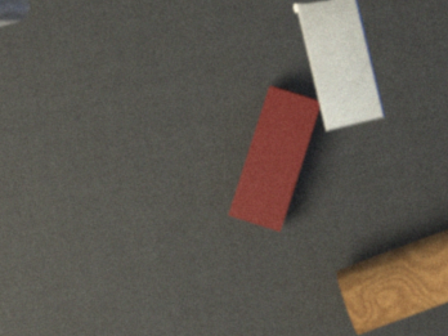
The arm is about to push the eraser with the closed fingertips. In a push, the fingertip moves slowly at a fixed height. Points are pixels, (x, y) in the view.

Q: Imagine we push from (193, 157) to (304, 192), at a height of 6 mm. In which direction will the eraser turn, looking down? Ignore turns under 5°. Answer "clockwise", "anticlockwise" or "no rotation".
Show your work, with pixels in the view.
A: In the view, it goes mostly right.
The center of mass is at (275, 157).
The push's line passes below the center of mass.
Pushing right, below the center of mass, turns it counterclockwise.
Answer: anticlockwise
